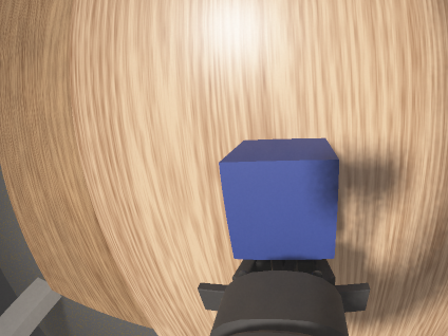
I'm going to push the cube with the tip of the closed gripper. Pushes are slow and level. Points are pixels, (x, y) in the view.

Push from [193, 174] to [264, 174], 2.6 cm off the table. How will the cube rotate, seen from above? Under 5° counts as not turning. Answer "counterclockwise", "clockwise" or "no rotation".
clockwise
